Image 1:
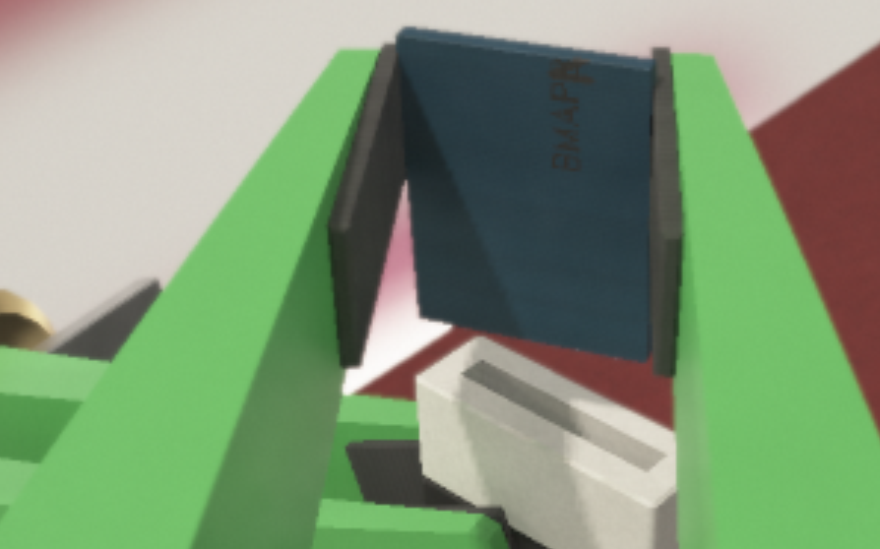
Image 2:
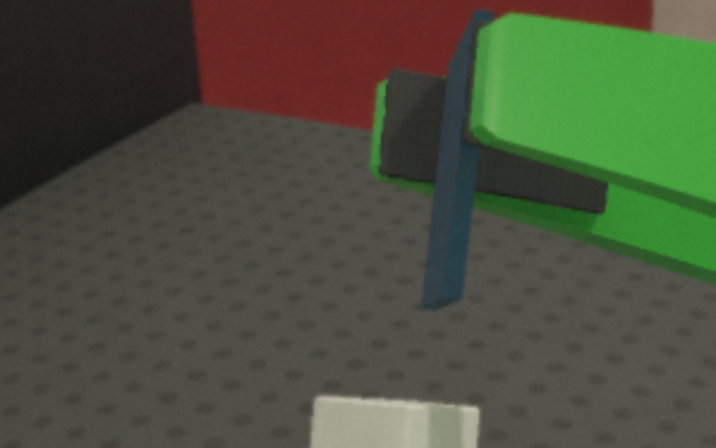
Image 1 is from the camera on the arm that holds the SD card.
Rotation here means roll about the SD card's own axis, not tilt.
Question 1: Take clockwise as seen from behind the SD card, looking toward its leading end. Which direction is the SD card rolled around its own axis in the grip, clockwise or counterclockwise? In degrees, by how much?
17.3 degrees clockwise

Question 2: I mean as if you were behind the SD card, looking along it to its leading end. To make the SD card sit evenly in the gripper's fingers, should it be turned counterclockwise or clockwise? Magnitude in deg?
17.3 degrees counterclockwise

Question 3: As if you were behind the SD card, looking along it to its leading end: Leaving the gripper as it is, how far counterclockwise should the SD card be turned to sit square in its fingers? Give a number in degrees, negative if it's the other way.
17.3

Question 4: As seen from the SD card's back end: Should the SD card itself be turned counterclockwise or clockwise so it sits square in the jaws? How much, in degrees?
17.3 degrees counterclockwise
